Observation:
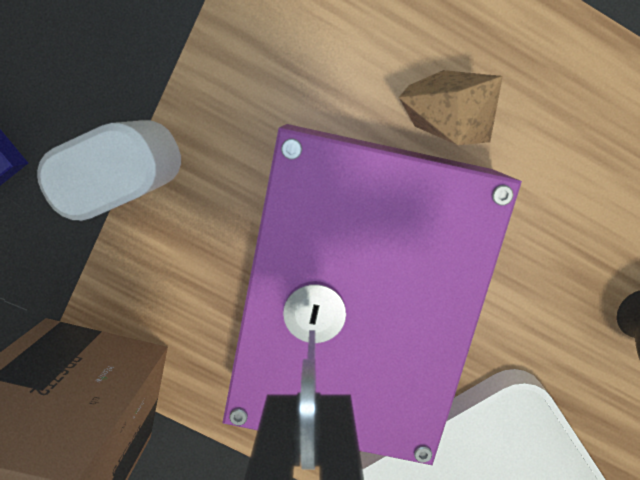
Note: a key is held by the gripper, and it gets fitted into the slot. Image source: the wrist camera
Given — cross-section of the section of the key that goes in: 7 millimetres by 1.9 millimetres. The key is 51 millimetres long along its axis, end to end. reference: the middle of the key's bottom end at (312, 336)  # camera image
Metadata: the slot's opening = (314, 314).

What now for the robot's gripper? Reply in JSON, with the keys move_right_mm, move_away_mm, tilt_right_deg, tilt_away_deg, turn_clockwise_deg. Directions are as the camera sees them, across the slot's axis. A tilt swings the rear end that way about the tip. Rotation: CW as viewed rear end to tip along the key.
{"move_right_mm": 0.0, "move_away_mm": 0.0, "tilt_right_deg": -1, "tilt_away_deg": 0, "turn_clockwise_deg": 12}
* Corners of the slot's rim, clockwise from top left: (313, 303), (320, 305), (315, 325), (308, 323)
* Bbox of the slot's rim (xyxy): [308, 303, 320, 325]
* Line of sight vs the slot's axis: 23°
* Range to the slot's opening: 17.9 cm
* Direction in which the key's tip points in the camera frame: [0.01, -0.26, 0.97]
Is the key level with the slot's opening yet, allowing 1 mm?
No
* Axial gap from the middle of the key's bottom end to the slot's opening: 17 mm
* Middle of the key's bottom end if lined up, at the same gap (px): (312, 336)
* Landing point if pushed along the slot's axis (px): (314, 314)
